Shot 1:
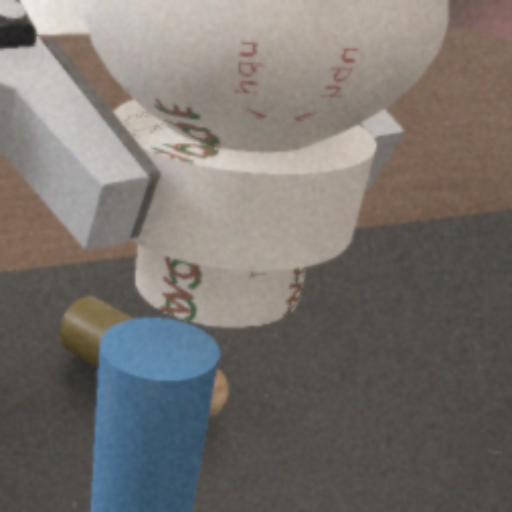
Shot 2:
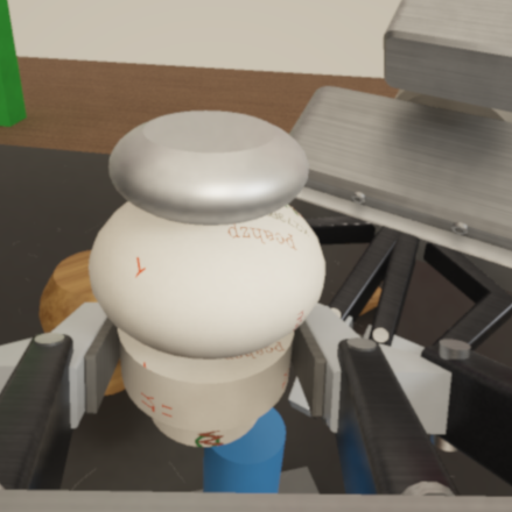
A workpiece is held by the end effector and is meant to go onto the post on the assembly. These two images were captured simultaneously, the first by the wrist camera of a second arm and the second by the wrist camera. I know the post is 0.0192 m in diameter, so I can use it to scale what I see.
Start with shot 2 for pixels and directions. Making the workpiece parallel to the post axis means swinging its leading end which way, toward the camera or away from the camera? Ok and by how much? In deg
0 deg
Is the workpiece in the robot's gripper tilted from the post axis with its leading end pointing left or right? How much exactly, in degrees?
0 deg
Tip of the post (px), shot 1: (159, 347)
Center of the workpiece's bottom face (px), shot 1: (216, 287)
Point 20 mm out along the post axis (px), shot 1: (173, 225)
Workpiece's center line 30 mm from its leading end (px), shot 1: (250, 77)
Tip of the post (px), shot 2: (244, 427)
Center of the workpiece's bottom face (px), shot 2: (204, 399)
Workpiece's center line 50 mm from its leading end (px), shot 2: (208, 204)
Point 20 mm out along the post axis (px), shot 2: (249, 365)
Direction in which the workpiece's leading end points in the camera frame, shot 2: [-0.02, 0.87, 0.48]
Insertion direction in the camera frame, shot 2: [-0.02, 0.87, 0.48]
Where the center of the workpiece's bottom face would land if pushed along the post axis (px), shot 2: (204, 424)
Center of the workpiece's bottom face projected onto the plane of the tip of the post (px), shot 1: (209, 335)
